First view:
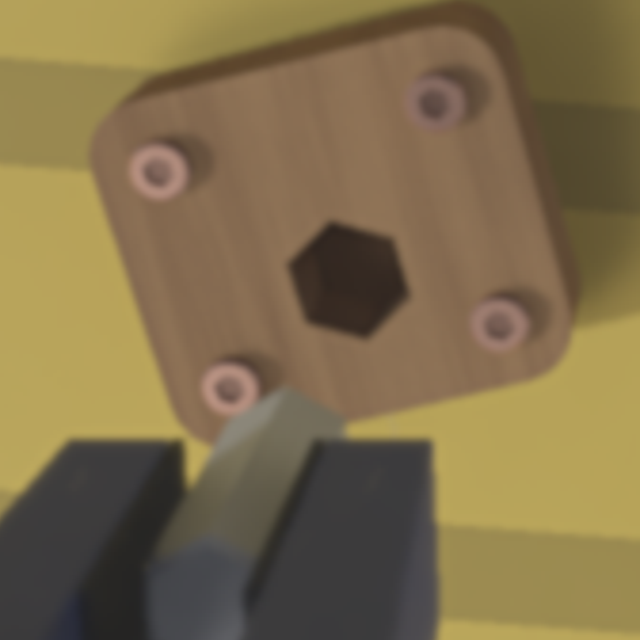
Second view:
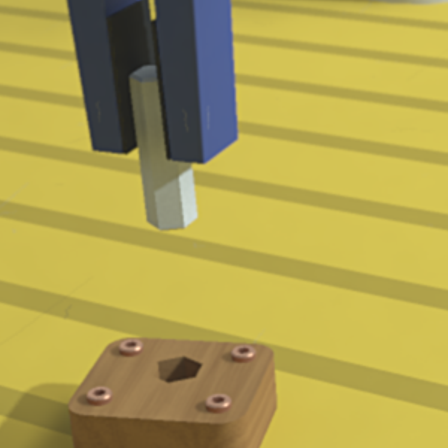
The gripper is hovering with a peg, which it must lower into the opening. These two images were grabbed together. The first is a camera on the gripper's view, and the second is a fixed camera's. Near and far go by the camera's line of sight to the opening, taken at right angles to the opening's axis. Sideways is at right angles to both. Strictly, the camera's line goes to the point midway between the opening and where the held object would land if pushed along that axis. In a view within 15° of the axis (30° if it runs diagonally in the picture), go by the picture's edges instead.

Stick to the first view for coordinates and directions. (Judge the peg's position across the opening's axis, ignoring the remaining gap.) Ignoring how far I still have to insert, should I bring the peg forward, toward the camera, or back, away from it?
I should bring it forward.

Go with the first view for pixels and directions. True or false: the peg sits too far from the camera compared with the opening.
True

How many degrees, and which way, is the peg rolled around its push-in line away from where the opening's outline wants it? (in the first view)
14° clockwise.

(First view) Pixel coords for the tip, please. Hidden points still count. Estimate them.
(291, 447)

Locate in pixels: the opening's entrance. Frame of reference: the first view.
(349, 280)

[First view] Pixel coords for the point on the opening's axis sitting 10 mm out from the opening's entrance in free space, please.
(329, 318)

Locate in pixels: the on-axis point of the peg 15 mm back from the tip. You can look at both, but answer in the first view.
(254, 525)

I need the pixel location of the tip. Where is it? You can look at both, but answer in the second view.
(172, 222)

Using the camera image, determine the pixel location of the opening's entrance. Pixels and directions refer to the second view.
(176, 369)

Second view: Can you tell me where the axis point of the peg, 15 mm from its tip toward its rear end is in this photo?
(163, 145)

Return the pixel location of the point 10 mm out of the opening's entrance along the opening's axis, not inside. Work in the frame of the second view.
(171, 321)

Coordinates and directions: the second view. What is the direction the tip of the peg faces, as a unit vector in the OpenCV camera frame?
[0.07, 0.92, 0.38]

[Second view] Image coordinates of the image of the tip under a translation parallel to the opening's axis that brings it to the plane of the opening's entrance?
(185, 360)

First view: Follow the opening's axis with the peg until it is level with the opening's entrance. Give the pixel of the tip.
(352, 323)
